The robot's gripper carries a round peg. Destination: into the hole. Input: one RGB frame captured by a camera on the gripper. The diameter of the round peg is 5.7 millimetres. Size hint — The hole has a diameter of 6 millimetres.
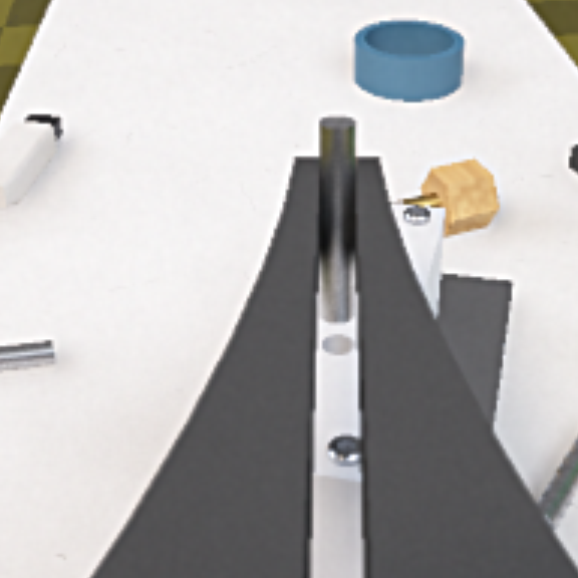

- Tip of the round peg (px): (337, 315)
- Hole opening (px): (338, 344)
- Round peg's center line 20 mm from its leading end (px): (337, 203)
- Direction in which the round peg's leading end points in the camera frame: [0.00, 0.95, 0.30]
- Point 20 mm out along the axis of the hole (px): (339, 251)
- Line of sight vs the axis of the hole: 51.8°
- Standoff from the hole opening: 15.1 mm
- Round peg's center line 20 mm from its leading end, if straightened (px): (338, 209)
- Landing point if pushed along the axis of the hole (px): (335, 385)
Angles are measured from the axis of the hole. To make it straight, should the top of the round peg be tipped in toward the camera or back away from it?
It should be tipped 6.0 degrees in toward the camera.
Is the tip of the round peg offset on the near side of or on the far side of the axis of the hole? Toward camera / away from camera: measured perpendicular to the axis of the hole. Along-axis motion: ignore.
Near side
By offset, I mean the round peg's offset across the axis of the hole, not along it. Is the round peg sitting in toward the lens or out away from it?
in
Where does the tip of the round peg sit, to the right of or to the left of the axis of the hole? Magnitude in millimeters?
0.3 mm left
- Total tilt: 6.1°
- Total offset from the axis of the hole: 11.4 mm
